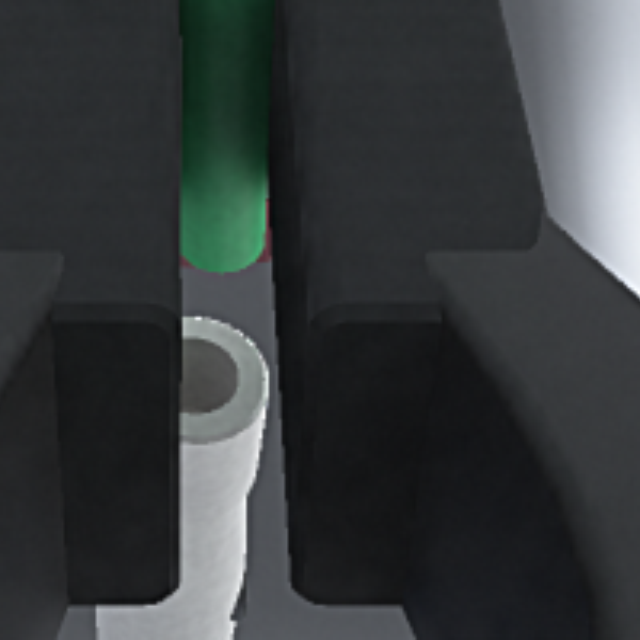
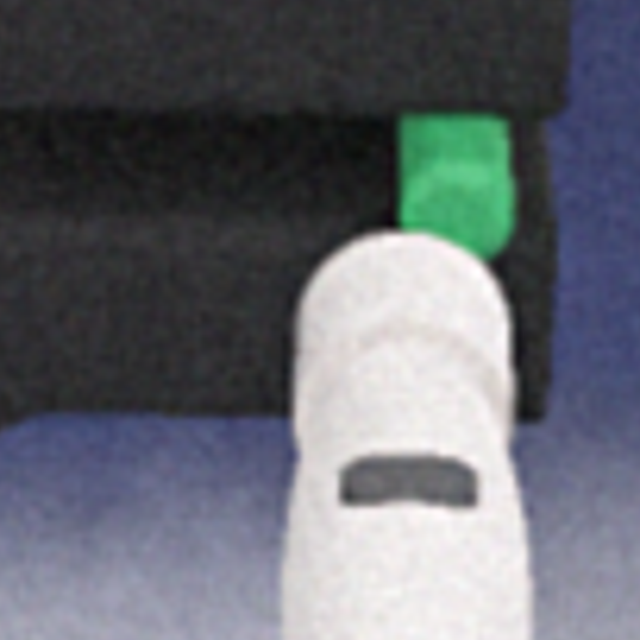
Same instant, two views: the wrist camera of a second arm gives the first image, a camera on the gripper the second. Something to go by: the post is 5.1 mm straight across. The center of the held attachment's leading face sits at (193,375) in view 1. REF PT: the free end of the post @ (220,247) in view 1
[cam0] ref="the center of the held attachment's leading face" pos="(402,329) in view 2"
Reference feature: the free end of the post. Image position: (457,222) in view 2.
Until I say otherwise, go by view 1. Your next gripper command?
Swing the held attachment's rear end 4 deg to the right, pivoting on its leading end. Move the held attachment 1.4 mm to the right and 2.5 mm away from the viewer. Then push it straight on.
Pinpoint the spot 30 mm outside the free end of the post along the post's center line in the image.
(212,546)
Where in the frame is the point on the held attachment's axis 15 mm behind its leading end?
(176,521)
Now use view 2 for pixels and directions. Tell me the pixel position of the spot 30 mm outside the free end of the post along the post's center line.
(471,527)
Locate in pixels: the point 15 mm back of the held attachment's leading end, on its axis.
(404,506)
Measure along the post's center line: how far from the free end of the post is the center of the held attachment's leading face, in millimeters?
8.4 mm
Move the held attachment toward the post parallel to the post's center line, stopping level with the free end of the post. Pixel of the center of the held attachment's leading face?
(401,253)
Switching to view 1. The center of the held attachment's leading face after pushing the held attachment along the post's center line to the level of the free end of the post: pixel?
(194,281)
